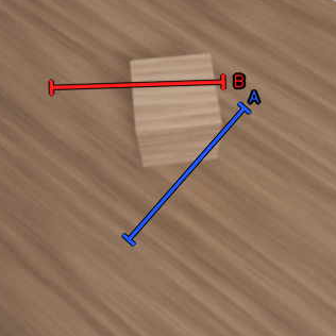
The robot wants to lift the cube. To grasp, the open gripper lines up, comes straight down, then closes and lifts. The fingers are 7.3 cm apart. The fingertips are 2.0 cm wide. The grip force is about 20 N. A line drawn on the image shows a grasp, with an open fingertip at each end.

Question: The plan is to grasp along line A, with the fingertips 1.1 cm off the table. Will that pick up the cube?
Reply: No
